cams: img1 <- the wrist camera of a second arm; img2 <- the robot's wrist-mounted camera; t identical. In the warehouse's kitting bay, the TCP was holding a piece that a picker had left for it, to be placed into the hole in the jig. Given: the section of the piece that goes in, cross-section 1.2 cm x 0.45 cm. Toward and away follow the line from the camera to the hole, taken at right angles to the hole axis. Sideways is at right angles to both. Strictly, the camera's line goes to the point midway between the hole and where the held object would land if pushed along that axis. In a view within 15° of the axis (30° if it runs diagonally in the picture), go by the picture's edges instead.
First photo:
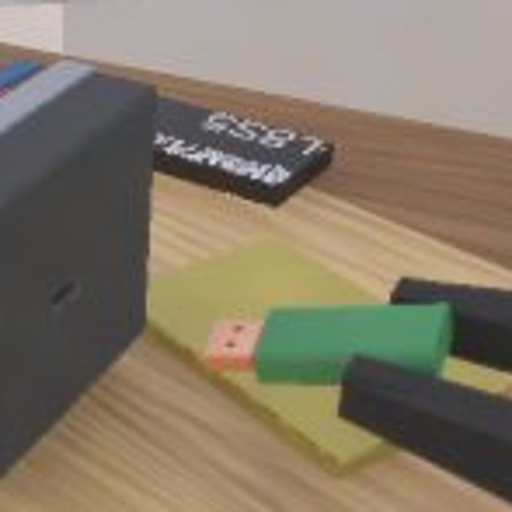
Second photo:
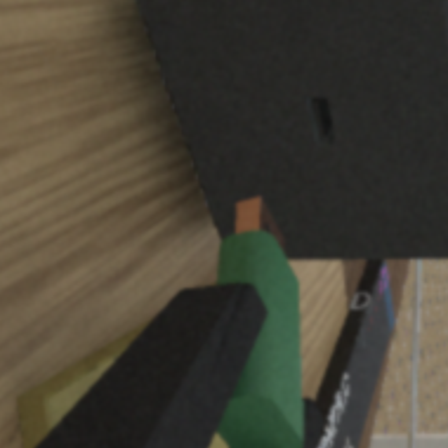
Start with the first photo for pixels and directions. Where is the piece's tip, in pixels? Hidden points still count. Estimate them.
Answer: (211, 345)
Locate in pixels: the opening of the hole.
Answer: (67, 294)
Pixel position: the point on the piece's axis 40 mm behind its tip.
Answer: (402, 345)
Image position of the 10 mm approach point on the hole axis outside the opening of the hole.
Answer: (106, 306)
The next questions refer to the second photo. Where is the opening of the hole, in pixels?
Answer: (321, 121)
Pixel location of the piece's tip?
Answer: (261, 221)
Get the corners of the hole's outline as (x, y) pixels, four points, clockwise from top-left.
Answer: (305, 97), (327, 97), (337, 144), (316, 144)
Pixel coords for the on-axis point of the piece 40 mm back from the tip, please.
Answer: (257, 390)
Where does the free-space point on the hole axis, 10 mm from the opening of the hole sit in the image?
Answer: (310, 144)
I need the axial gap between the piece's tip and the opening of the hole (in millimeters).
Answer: 34.0 mm
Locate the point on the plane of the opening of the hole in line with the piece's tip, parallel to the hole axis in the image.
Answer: (307, 131)
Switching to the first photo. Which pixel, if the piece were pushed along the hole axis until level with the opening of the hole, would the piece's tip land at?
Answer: (72, 304)
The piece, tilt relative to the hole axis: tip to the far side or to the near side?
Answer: far side
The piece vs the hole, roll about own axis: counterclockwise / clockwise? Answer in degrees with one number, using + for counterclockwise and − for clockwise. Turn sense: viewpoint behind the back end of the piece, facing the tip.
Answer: 7.8
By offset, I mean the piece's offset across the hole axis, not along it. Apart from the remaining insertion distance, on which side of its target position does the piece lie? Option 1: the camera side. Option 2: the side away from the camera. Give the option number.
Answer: 2
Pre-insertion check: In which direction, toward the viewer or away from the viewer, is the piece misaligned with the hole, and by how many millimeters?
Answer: Away from the viewer, 4.1 mm
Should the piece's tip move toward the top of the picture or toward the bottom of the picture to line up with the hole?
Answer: up
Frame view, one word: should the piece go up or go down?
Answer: up
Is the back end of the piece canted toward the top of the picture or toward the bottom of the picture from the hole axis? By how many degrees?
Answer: up, 15.5°
